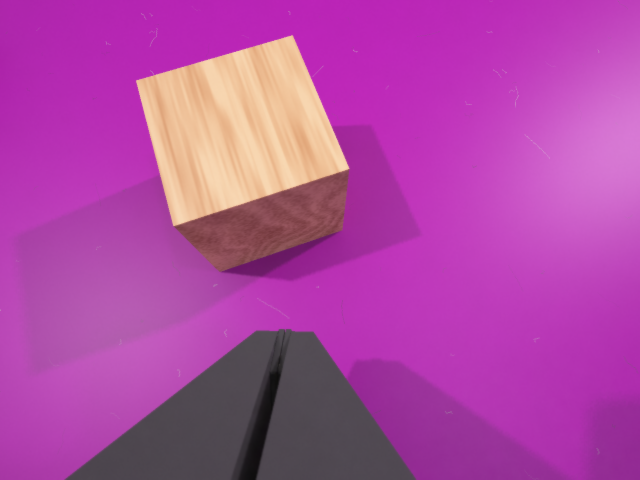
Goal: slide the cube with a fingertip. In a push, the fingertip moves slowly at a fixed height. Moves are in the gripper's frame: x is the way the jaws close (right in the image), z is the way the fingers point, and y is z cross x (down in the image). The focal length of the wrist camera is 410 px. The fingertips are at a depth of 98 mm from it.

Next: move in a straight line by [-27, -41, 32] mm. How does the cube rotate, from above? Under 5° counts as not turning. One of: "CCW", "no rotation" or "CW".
CW

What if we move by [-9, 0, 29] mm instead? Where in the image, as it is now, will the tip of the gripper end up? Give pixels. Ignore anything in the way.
[264, 293]
